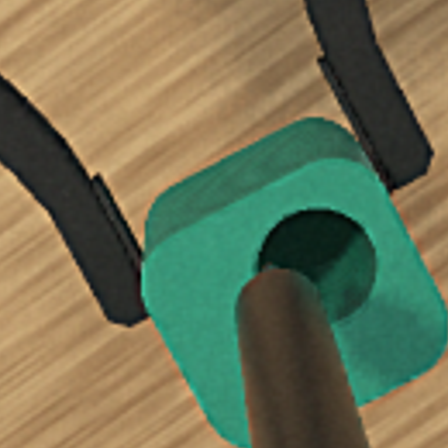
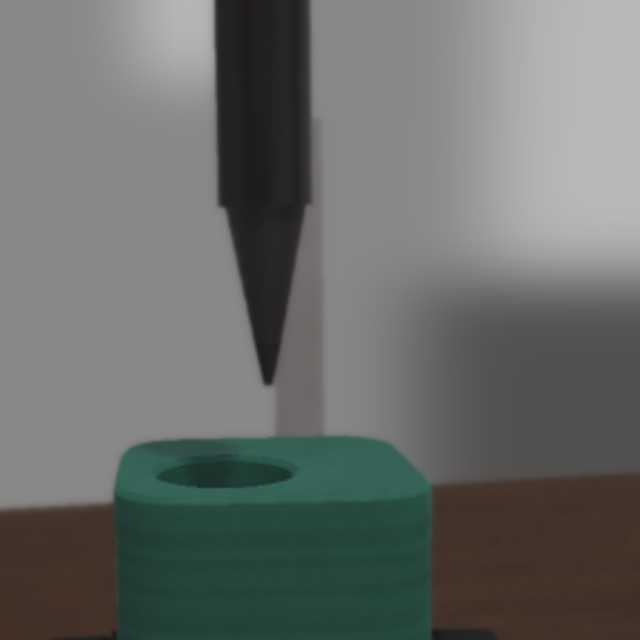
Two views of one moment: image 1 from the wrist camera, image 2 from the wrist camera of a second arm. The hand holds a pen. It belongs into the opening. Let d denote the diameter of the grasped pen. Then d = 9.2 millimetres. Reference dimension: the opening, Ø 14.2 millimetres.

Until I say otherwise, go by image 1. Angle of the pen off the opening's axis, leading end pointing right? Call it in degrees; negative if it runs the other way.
0
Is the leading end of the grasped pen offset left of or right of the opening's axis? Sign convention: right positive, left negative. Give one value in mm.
-5.3
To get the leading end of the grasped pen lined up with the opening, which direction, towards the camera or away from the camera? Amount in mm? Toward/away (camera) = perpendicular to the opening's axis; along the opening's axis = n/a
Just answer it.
4.2 mm away
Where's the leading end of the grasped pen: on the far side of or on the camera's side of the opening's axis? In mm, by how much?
4.2 mm to the camera's side
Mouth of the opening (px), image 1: (317,268)
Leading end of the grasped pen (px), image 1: (269,267)
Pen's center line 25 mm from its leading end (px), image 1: (284,335)
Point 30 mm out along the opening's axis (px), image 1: (343,347)
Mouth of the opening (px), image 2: (224,470)
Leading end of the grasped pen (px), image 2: (268,385)
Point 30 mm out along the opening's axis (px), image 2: (219,178)
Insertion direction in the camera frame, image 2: [0.03, 0.99, 0.12]
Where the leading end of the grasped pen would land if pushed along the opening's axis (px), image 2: (269,481)
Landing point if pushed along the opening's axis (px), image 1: (265,246)
